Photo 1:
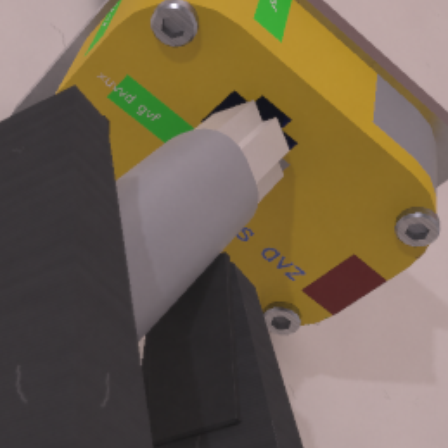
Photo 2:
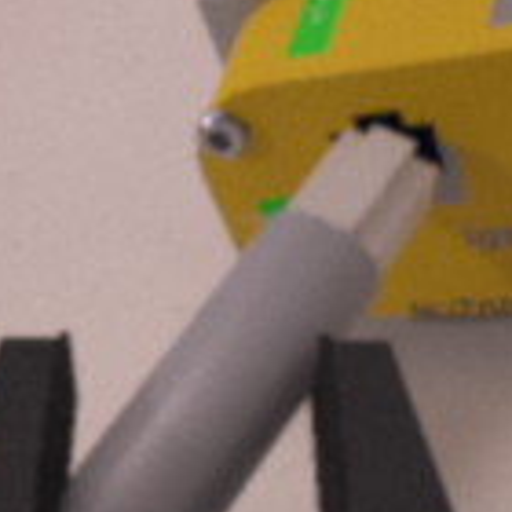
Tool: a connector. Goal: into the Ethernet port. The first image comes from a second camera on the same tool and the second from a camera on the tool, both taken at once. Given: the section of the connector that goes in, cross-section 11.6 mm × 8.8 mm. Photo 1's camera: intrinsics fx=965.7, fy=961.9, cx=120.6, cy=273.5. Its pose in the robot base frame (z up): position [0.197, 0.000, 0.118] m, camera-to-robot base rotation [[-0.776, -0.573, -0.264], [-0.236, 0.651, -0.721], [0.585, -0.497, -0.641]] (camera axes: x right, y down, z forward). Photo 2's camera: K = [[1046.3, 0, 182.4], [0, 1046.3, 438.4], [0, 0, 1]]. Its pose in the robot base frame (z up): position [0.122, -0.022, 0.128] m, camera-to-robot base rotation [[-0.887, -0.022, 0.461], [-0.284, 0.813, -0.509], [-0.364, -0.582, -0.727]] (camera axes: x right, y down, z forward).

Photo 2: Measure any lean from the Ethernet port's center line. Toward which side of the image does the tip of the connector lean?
Right

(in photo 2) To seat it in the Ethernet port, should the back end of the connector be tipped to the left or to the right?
right

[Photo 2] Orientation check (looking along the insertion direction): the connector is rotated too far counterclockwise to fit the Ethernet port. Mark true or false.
False

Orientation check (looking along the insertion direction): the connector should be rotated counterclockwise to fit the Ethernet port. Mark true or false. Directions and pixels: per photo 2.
True

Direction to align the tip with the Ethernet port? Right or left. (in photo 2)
Left

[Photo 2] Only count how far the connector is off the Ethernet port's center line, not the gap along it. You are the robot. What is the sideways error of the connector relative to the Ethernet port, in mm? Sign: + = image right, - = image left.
+0.7 mm

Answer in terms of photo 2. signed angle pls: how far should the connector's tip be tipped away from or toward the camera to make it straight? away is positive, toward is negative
+6.9°
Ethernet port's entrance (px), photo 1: (249, 132)
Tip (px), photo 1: (249, 144)
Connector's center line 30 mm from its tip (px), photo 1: (159, 226)
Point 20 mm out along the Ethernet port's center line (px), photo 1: (227, 216)
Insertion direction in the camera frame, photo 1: [0.24, -0.65, 0.72]
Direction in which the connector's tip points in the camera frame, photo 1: [0.46, -0.43, 0.78]
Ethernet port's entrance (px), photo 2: (387, 153)
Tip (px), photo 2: (389, 166)
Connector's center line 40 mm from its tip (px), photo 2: (199, 427)
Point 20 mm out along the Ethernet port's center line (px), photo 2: (352, 279)
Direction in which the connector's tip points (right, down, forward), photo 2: [0.55, -0.76, 0.35]
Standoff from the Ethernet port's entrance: 2.1 mm
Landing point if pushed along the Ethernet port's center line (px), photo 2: (392, 154)
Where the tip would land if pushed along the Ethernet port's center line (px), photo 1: (251, 136)
